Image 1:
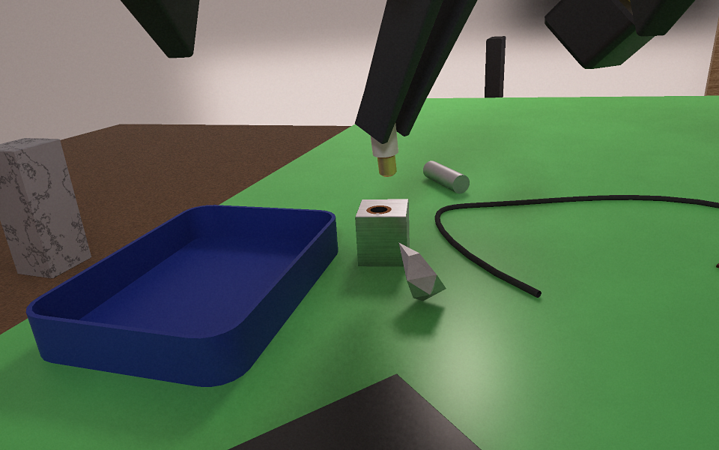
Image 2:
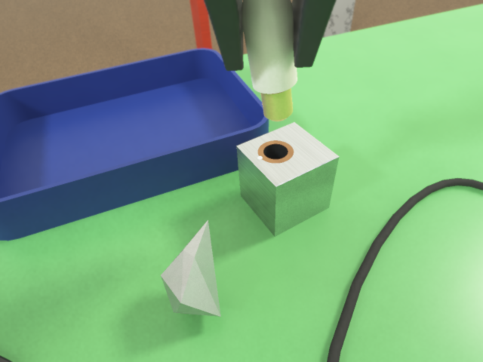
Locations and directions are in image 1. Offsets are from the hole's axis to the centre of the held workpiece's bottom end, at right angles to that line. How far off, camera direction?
5 mm too close to the camera.

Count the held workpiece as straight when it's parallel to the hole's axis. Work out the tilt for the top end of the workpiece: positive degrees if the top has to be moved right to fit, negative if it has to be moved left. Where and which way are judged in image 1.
+4°

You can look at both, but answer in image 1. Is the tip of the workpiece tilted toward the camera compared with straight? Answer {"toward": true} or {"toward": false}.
{"toward": false}

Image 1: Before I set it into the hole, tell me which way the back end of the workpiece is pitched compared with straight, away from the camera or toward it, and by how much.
Toward the camera by 6°

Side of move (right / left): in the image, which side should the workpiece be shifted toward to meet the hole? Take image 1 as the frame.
Left

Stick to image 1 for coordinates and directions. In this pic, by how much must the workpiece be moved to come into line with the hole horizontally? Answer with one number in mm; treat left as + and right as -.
+7 mm
